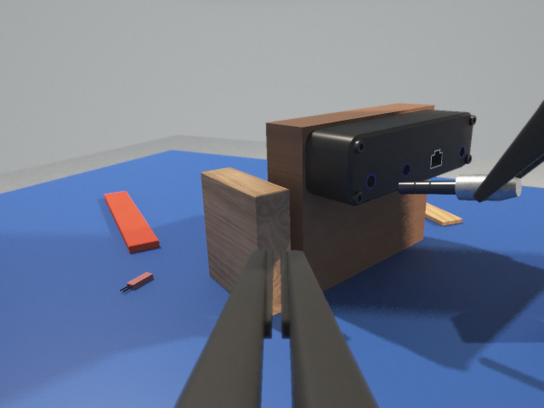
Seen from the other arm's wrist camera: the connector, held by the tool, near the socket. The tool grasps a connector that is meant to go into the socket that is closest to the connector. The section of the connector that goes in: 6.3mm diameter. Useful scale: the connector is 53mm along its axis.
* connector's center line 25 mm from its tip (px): [449, 187]
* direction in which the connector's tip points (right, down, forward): [-0.69, -0.02, 0.72]
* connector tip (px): [399, 187]
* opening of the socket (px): [371, 181]
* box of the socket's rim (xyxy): [367, 175, 374, 187]
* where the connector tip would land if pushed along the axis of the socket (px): [371, 181]
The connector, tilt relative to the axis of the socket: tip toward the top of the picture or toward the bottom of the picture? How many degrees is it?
11.2° down
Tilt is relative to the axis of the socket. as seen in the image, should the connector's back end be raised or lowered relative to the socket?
it should be lowered.
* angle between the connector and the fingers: 44.8°
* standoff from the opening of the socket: 17.1 mm
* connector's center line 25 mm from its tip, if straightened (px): [447, 198]
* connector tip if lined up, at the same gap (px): [399, 187]
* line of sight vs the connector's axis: 60.4°
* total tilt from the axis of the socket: 11.2°
